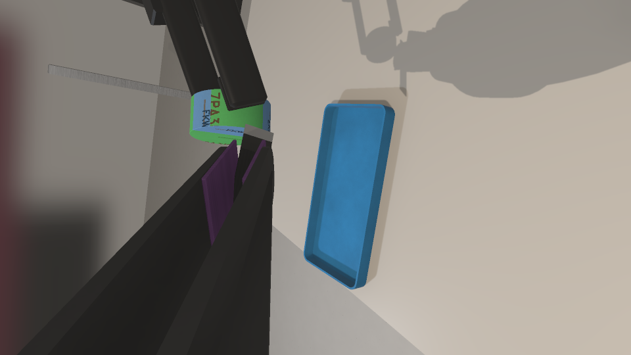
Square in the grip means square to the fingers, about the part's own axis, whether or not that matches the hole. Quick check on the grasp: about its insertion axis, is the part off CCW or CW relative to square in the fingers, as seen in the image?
CW
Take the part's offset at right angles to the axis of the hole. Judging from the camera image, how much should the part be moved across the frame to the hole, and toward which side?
11.6 mm toward the left
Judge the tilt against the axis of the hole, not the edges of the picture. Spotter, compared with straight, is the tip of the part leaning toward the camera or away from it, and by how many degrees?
Away from the camera, 6.3°
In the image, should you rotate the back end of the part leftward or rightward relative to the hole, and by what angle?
Rightward, 9.4°
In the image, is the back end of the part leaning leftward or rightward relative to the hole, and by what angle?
Leftward, 9.4°
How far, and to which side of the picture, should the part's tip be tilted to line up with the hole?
9.4° to the left
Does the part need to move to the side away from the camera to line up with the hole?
Yes
